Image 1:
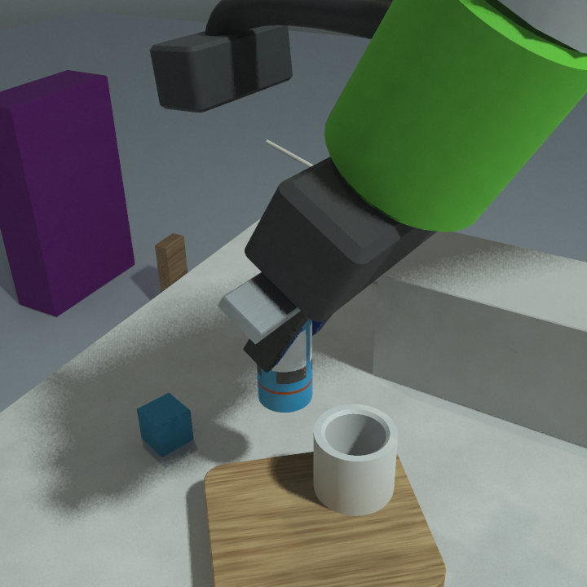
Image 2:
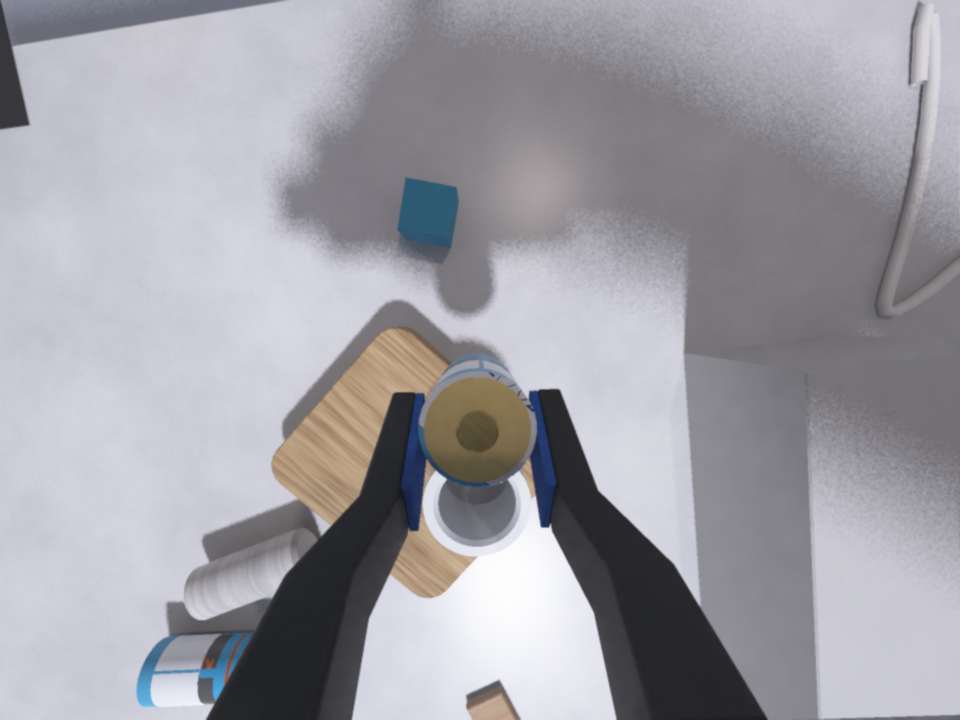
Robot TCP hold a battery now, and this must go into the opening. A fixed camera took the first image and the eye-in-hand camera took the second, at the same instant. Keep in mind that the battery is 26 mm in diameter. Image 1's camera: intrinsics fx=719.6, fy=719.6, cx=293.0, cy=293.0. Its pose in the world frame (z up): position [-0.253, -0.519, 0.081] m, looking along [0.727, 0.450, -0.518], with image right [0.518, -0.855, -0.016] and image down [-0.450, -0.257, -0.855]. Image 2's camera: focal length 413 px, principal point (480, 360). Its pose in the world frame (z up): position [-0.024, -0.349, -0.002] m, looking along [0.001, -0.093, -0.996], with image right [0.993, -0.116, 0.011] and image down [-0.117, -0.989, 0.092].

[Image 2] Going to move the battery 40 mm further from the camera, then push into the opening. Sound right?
Yes. It's already straight, so go ahead.
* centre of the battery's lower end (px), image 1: (285, 395)
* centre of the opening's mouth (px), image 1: (355, 431)
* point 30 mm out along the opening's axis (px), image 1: (357, 378)
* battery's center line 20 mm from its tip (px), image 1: (284, 361)
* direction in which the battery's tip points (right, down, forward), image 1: [0.02, 0.86, 0.52]
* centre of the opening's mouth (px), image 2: (477, 505)
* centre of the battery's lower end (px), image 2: (476, 391)
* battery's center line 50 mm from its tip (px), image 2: (477, 430)
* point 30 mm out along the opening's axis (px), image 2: (477, 552)
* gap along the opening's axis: 1 mm
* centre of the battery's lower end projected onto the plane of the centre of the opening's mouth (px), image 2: (476, 391)
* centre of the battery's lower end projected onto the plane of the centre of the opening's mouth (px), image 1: (285, 397)

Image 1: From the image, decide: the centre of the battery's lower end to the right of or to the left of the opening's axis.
left
